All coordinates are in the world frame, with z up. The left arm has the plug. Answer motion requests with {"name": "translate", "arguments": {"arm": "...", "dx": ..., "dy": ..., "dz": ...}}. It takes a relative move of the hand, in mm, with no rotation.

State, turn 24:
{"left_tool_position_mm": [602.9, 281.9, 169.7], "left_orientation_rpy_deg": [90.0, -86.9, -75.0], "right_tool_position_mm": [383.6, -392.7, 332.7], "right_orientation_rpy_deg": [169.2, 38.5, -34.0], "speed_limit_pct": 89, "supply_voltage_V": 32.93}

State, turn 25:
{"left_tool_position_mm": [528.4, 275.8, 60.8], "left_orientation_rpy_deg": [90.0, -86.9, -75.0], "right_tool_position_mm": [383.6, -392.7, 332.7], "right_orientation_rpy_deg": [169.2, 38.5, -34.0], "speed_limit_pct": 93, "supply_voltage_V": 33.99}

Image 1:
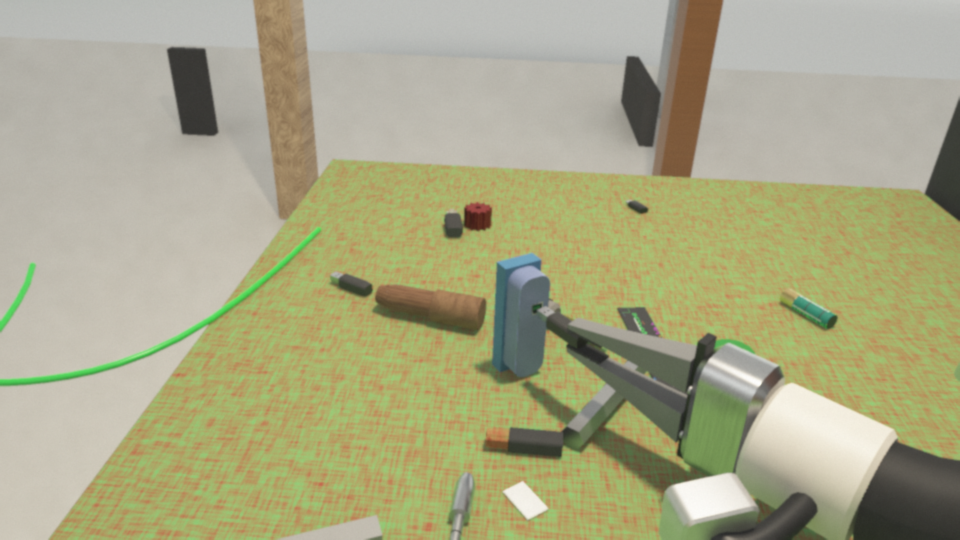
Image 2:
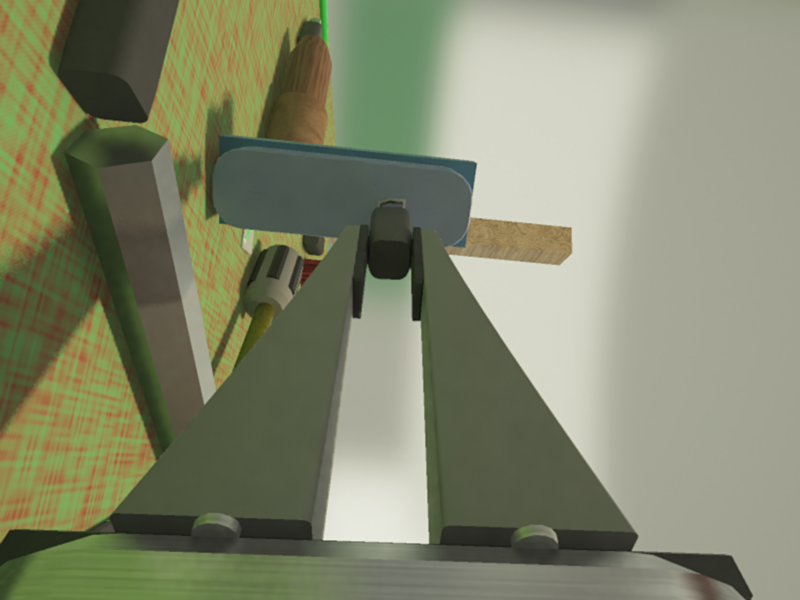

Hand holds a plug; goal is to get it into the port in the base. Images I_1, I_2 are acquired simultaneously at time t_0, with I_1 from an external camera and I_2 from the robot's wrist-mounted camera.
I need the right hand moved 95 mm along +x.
{"name": "translate", "arguments": {"arm": "right", "dx": 95.0, "dy": 0.0, "dz": 0.0}}
